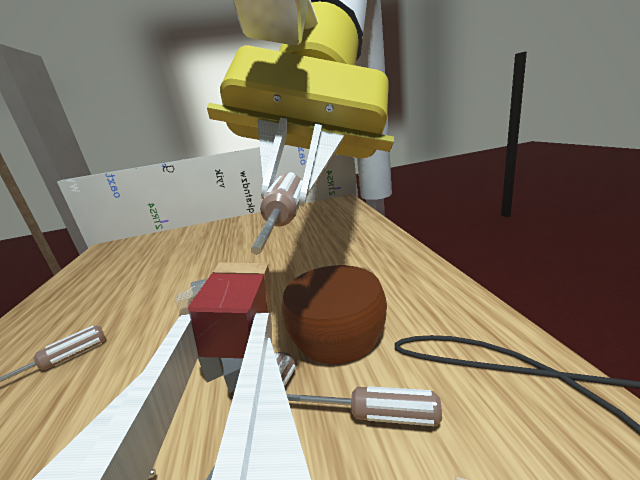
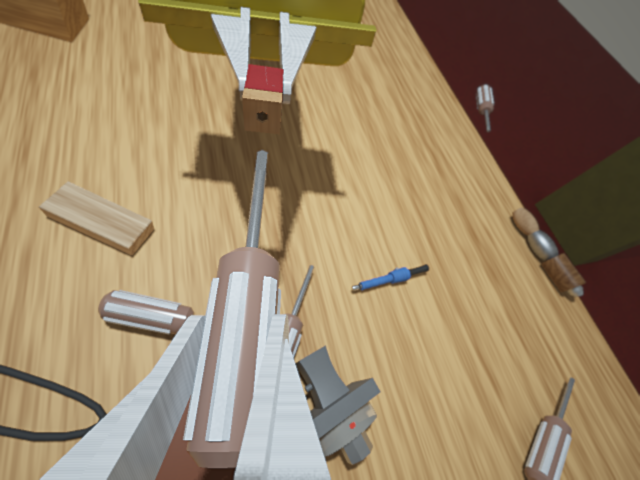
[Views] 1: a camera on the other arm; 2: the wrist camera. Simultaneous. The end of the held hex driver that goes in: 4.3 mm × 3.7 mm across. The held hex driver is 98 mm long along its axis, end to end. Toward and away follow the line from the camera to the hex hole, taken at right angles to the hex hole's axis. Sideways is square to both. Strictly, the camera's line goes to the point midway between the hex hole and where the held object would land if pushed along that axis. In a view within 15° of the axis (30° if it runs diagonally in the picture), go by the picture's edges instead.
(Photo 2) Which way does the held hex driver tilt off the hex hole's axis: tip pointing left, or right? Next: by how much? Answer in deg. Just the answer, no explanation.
0°

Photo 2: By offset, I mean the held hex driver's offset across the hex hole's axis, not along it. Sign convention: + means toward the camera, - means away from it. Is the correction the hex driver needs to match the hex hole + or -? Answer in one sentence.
The correction is -.

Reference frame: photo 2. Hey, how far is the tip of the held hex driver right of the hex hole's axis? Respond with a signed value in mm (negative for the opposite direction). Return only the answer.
1.9

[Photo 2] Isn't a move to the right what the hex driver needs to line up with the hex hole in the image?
No

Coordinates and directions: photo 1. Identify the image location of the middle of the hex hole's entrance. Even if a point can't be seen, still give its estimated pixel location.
(246, 285)

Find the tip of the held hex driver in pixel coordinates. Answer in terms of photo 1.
(256, 250)

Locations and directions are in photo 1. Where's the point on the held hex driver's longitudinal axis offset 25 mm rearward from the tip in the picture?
(268, 226)

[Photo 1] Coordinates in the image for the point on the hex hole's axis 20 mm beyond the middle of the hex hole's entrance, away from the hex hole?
(259, 256)

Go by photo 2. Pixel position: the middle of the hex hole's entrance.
(262, 117)

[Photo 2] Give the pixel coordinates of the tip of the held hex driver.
(262, 153)

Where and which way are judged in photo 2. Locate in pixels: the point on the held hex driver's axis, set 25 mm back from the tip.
(256, 205)

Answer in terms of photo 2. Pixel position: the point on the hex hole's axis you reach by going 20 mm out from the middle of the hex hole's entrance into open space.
(258, 150)

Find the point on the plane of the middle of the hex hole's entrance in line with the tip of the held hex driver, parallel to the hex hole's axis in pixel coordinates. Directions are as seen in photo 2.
(266, 115)

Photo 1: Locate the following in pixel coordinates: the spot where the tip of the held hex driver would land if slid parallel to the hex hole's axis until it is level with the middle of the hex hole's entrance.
(239, 281)

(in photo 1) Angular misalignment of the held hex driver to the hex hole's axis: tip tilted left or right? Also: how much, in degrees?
0°
